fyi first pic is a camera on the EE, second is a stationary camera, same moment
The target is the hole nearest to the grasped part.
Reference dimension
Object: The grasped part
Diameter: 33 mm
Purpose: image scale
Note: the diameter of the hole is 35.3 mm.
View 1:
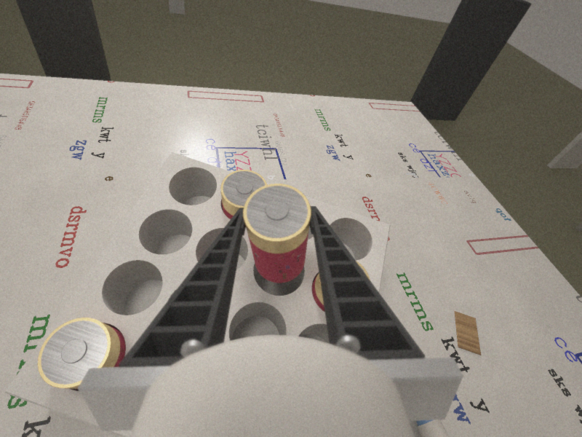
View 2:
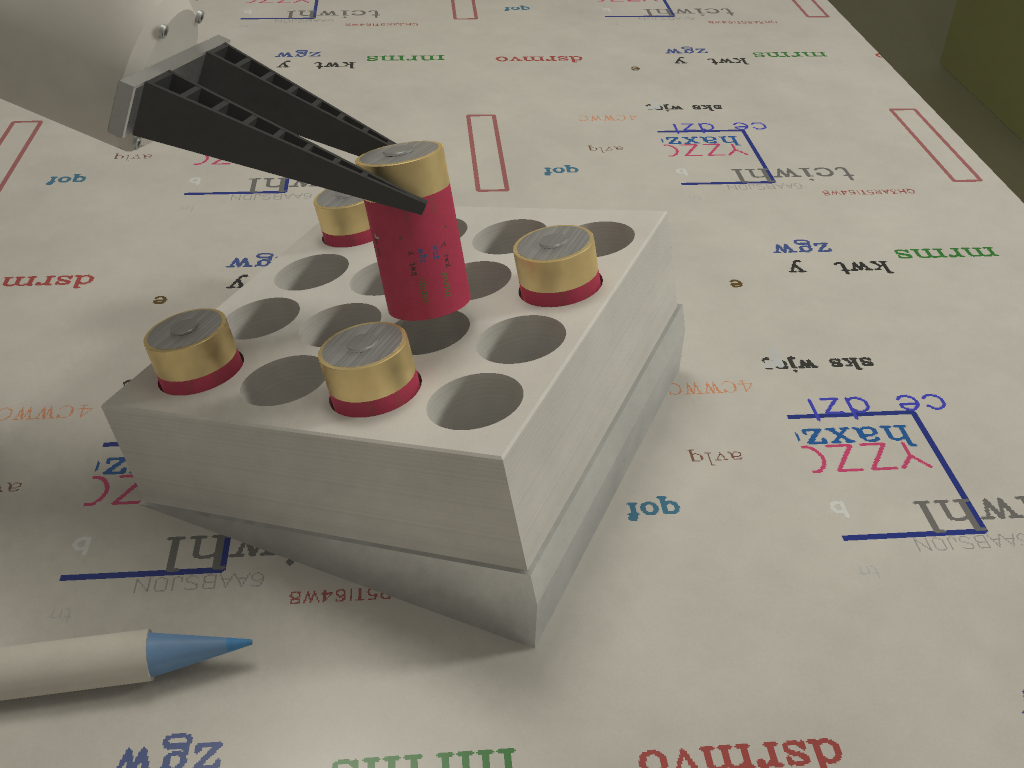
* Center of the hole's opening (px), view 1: x=279, y=270
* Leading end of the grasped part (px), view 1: x=279, y=258
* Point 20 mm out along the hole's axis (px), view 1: x=282, y=259
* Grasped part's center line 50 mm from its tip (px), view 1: x=277, y=221
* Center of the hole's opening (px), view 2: x=426, y=331
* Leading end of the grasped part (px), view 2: x=429, y=304
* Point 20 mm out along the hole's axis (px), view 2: x=415, y=287
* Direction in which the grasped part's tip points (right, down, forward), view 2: [0.15, 0.89, 0.43]
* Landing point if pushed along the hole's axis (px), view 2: x=435, y=329
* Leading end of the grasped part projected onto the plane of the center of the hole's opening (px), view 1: x=278, y=265

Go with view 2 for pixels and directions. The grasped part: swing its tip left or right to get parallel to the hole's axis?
Right

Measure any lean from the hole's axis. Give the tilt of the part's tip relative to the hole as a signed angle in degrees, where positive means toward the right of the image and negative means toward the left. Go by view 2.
-2°

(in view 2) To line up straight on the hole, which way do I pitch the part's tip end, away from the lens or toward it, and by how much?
Away from the lens, 7°

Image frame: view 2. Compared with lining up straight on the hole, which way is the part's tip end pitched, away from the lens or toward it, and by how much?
Toward the lens, 7°

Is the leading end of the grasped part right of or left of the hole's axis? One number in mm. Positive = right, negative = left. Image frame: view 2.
3.7

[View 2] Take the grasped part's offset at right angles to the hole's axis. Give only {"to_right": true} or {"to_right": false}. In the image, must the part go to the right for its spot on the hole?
{"to_right": false}
